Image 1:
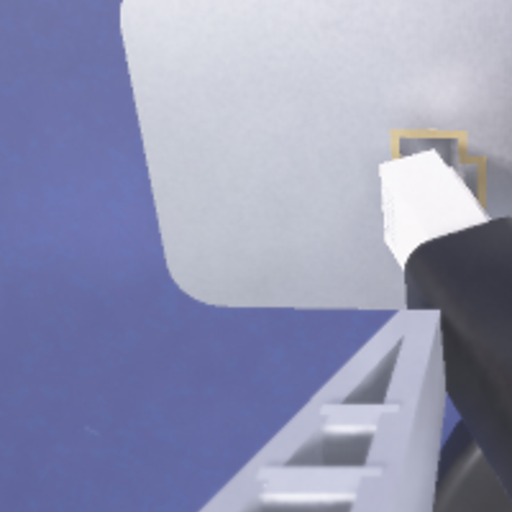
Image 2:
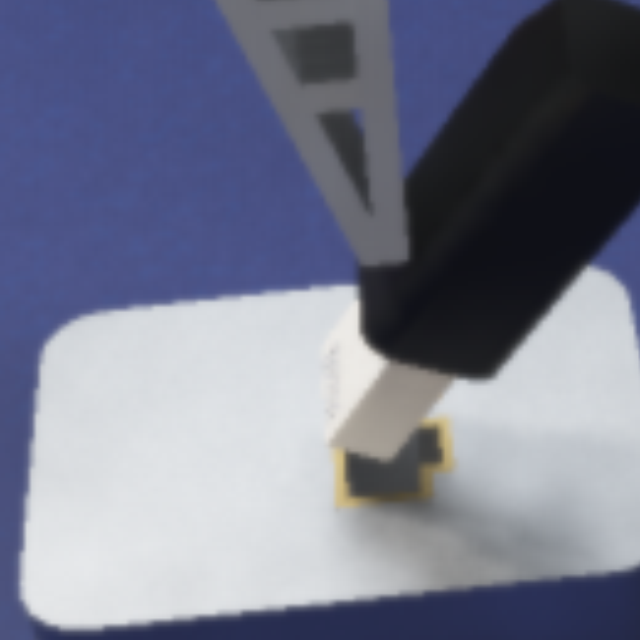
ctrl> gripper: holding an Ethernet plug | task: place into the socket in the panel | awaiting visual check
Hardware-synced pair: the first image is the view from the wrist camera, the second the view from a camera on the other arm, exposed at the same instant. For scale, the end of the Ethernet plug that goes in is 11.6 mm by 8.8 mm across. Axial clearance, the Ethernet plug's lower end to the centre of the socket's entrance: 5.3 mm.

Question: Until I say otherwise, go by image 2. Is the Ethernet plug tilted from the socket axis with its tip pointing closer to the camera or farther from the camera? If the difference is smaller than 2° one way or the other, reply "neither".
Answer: farther

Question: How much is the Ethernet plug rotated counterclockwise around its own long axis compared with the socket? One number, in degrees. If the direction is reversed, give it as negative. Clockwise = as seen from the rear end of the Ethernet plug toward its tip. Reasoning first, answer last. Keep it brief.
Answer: Across its tip, its midline runs from (311, 393) to (397, 414)
Matched to the socket, that would run from (311, 393) to (397, 415)
So it's rolled about 1° counterclockwise
Answer: 1

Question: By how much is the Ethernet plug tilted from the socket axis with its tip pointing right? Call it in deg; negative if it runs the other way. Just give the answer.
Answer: -29

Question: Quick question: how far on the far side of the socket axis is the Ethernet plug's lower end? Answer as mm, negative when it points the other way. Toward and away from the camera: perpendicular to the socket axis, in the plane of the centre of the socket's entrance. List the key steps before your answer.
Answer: Image 2: tip at (354, 404), socket at (381, 450)
Image 1: tip at (408, 195), socket at (430, 183)
Let g be the gap along the axis, d the offset away from image 2's camera, and s the offset to the right in image 2
s ≈ -1.9 mm
In image 2 it looks 4.6 mm out along the axis: 0.73 g + 0.69 d = 4.6
In image 1 it looks 2.0 mm out along the axis: 0.46 g - 0.85 d - 0.25 s = 2.0
Solving: g = 5.3 mm, d = 1.1 mm
Answer: 1.1

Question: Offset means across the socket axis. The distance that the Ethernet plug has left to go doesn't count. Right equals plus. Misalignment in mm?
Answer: -1.9 mm
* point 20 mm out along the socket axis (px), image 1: (409, 268)
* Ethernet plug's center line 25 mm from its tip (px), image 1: (505, 335)
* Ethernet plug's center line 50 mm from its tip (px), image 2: (625, 54)
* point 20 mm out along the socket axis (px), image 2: (361, 287)
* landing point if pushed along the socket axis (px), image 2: (360, 445)
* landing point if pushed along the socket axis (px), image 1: (414, 175)

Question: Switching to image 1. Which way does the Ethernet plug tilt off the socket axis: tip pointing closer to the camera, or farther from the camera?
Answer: closer

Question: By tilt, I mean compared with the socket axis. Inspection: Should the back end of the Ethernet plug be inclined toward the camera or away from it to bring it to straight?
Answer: The back end should be inclined 4° toward the camera.
